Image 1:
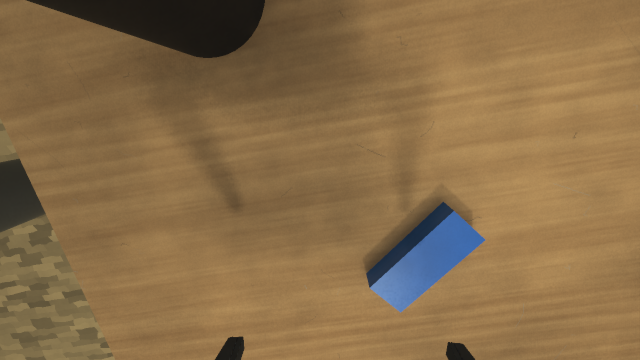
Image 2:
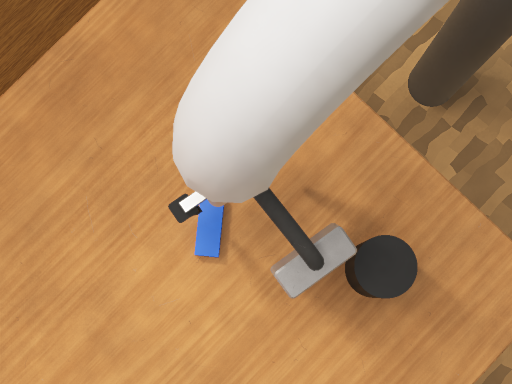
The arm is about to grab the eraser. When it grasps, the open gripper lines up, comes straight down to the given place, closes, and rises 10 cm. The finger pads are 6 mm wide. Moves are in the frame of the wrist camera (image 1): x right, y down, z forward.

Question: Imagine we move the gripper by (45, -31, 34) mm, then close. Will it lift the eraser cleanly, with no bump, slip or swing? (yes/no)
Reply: yes

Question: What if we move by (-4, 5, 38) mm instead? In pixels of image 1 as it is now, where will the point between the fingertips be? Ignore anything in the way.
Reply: (330, 313)

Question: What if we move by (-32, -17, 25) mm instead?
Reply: (276, 280)
